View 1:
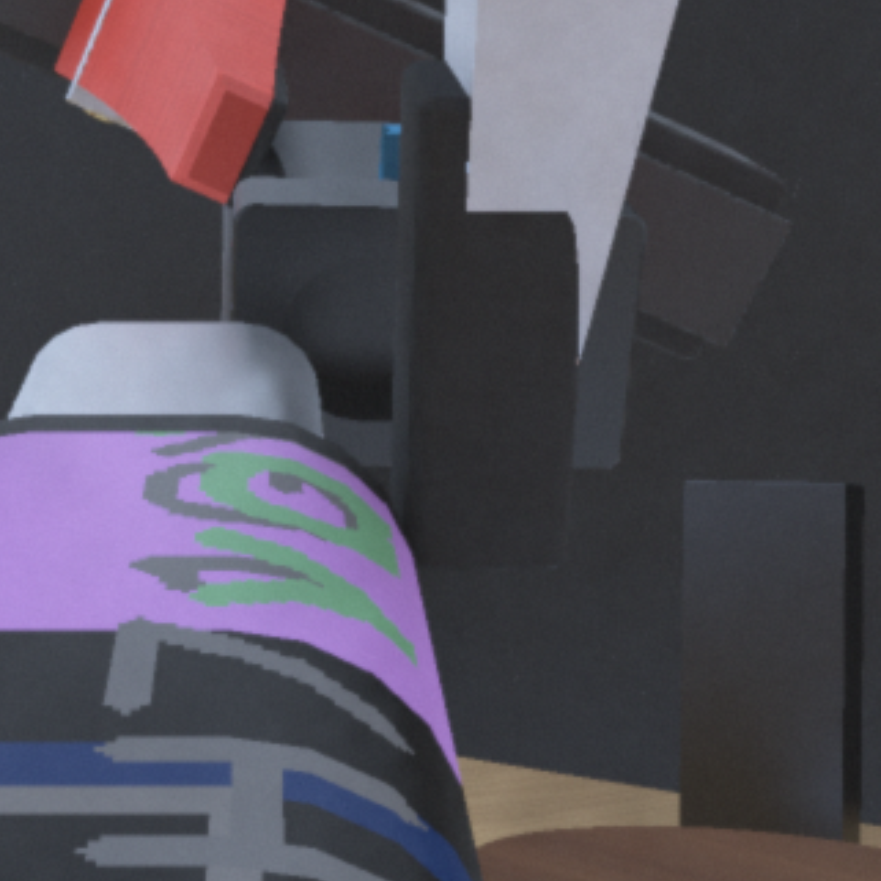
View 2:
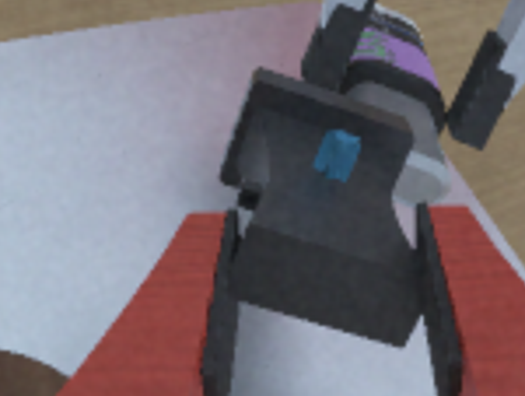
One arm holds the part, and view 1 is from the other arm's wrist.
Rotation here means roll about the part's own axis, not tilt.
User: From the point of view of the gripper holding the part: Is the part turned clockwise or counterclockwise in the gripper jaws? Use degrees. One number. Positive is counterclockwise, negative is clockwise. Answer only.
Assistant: -23
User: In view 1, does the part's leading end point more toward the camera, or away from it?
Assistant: toward
